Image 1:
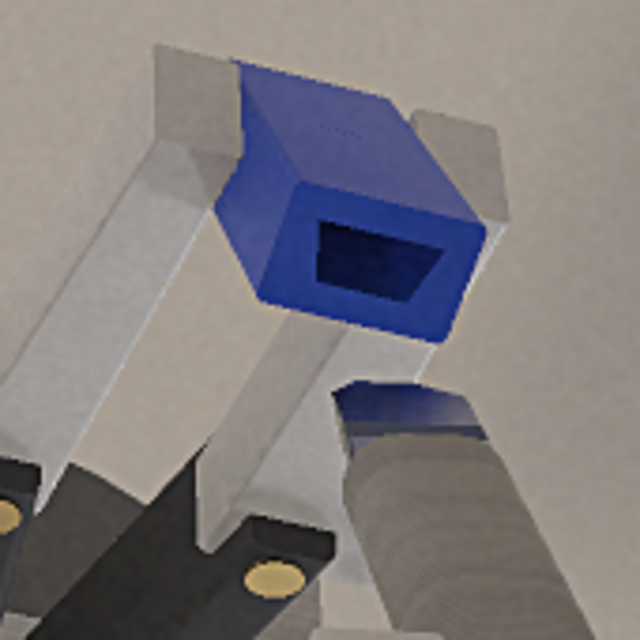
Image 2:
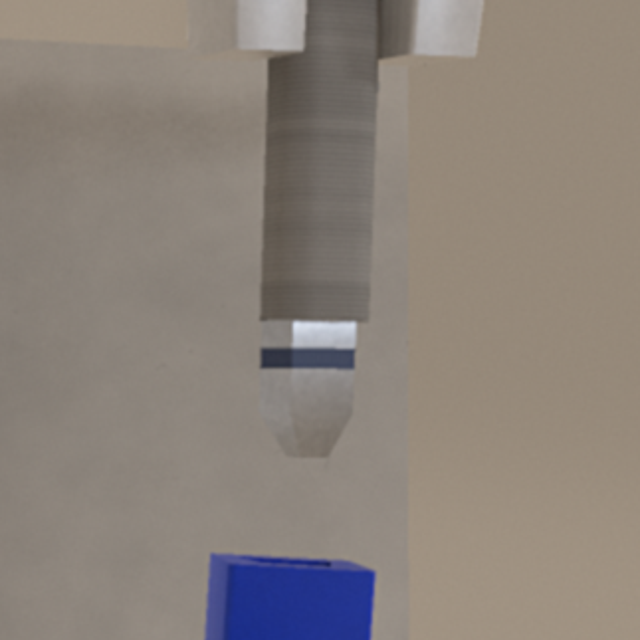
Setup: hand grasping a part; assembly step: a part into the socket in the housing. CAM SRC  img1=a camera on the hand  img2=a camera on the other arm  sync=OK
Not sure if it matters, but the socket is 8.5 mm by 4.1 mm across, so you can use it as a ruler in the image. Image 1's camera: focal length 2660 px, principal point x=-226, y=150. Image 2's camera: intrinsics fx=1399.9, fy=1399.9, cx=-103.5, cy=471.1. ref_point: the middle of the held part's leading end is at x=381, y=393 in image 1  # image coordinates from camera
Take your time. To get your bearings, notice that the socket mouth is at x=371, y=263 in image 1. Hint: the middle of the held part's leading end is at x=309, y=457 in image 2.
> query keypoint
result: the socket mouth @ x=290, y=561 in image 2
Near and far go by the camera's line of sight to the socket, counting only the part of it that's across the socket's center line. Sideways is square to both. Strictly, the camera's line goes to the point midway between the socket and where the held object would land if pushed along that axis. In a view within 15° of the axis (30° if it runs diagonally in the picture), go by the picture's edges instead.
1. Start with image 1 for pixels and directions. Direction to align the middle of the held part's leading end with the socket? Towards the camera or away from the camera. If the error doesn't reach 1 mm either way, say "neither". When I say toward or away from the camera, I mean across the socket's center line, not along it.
Towards
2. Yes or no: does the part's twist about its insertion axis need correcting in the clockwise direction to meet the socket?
Yes
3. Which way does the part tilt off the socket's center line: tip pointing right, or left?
Right
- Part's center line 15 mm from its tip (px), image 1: x=437, y=515
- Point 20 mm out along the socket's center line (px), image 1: x=458, y=403
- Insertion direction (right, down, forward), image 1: [-0.03, -0.35, 0.94]
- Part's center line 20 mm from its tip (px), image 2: x=317, y=222
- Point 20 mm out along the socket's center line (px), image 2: x=305, y=338
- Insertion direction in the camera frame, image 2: [-0.05, 1.00, 0.05]
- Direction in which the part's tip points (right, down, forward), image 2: [-0.01, 1.00, 0.07]
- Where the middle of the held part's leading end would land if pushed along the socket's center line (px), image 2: x=302, y=567
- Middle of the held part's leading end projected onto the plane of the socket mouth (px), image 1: x=344, y=327
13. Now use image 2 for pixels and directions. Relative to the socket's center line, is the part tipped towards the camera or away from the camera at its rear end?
Towards
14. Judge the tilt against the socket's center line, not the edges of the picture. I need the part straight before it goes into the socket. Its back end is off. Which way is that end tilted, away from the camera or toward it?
Toward the camera.
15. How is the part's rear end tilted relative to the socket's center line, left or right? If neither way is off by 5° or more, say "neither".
neither
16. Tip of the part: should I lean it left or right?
Left.
